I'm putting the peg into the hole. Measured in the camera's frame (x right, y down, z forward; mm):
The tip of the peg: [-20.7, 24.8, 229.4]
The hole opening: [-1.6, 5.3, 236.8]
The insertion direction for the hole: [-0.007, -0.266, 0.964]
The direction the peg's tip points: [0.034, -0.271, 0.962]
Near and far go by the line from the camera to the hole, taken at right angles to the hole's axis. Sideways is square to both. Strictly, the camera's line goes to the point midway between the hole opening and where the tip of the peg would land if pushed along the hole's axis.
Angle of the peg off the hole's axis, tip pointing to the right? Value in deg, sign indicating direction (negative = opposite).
2
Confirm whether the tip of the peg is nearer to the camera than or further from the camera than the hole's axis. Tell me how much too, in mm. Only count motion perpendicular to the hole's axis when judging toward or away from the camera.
Further, 19.0 mm
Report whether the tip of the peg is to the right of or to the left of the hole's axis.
Left
